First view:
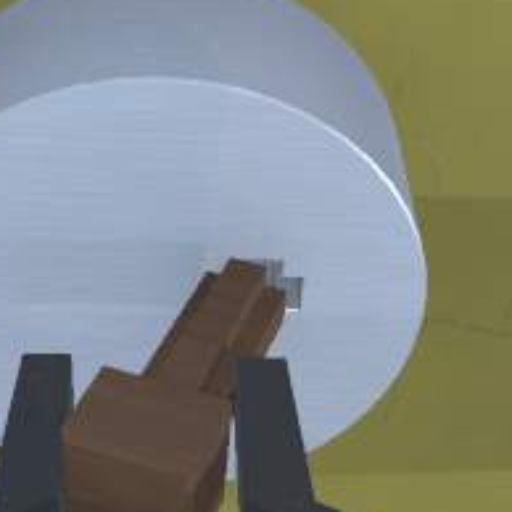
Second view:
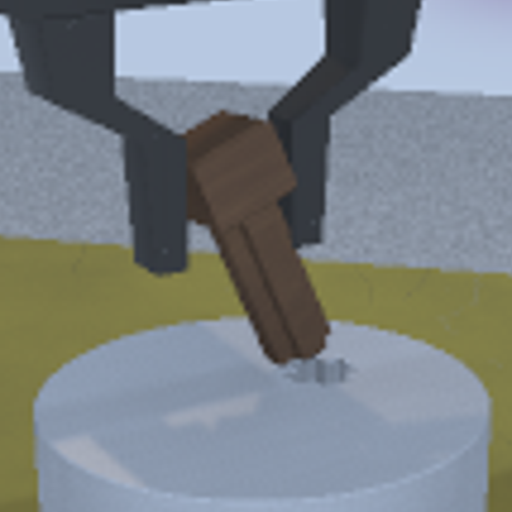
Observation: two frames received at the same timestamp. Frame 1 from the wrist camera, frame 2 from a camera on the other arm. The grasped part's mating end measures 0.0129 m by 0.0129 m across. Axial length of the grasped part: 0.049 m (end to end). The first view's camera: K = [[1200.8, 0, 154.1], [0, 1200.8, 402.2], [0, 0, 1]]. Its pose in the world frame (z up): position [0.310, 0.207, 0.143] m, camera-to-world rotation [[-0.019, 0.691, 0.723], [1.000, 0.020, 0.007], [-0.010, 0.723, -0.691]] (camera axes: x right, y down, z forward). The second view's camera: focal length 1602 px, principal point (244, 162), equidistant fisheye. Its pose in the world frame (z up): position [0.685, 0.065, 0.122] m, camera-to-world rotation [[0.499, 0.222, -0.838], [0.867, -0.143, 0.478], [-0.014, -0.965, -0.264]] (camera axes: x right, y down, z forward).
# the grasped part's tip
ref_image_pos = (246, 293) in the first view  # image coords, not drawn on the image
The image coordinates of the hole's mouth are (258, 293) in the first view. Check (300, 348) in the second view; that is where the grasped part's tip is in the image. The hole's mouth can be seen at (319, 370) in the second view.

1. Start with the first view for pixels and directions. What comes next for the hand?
Swing the grasped part's back end 21° to the right and 8° away from the viewer, pivoting on its tip. Shift the grasped part 1.8 mm to the right and 3.7 mm away from the viewer. Then slide it straight in.

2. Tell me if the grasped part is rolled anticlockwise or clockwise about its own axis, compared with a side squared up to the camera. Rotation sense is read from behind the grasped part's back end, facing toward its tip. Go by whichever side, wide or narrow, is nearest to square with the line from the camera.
Anticlockwise

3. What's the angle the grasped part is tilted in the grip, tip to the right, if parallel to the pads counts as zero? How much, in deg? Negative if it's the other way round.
21

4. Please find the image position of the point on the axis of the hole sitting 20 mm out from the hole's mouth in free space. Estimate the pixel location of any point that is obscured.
(264, 383)

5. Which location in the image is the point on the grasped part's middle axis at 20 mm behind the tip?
(202, 369)

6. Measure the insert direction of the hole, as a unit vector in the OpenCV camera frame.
[0.01, -0.72, 0.69]

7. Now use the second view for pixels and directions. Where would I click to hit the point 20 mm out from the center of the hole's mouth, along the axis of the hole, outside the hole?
(319, 275)

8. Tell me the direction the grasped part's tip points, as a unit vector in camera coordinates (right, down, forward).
[0.37, 0.86, 0.35]

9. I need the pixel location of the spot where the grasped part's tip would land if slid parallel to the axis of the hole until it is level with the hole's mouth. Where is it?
(300, 367)

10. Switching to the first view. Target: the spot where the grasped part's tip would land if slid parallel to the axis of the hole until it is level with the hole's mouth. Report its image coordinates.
(245, 276)

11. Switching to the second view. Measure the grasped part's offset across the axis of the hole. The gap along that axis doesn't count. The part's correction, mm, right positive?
3.7 mm

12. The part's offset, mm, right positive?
-3.7 mm

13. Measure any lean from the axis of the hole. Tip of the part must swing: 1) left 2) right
1

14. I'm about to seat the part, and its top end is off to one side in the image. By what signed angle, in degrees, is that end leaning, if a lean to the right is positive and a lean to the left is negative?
-21°
